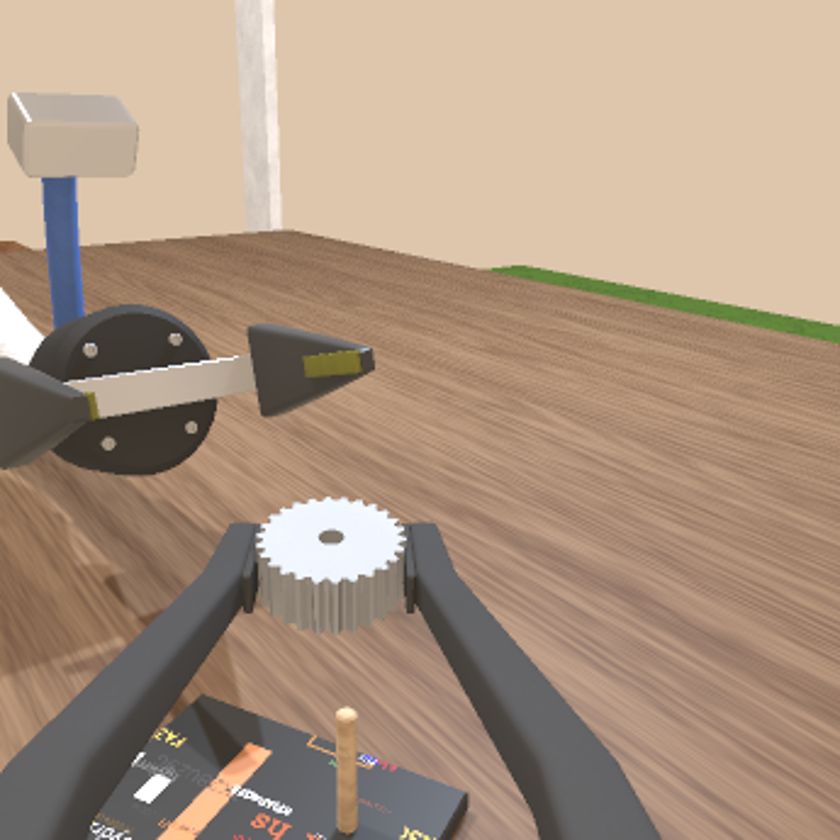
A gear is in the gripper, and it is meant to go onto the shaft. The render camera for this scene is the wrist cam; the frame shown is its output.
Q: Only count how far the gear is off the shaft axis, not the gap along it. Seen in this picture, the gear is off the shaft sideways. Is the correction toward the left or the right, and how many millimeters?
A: Toward the right, 3.1 mm
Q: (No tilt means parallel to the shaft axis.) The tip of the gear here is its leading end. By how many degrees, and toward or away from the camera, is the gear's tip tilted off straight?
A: 7.5 degrees, away from the camera.
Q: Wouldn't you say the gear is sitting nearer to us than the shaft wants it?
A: Yes
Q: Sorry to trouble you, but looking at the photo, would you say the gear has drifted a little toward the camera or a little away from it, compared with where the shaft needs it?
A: toward
